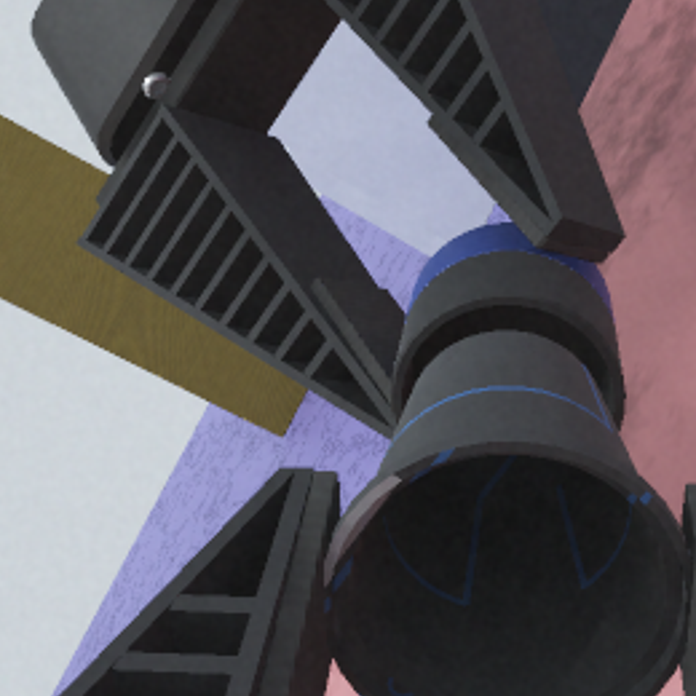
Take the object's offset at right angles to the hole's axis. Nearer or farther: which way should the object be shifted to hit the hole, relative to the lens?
Farther
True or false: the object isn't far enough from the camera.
True
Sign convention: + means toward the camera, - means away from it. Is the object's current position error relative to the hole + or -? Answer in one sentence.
The error is +.
